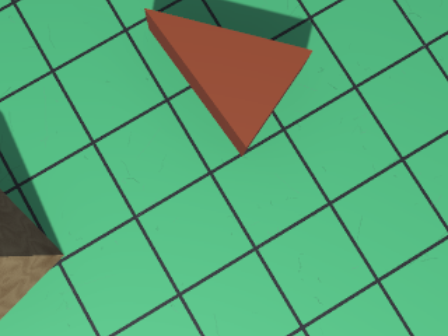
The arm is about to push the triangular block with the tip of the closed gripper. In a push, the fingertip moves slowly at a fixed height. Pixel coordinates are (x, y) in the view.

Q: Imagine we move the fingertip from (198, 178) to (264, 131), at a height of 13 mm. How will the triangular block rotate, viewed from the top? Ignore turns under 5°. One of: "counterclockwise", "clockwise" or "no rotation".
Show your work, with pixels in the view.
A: In the view, it goes mostly right.
The center of mass is at (232, 76).
The push's line passes below the center of mass.
Pushing right, below the center of mass, turns it counterclockwise.
Answer: counterclockwise
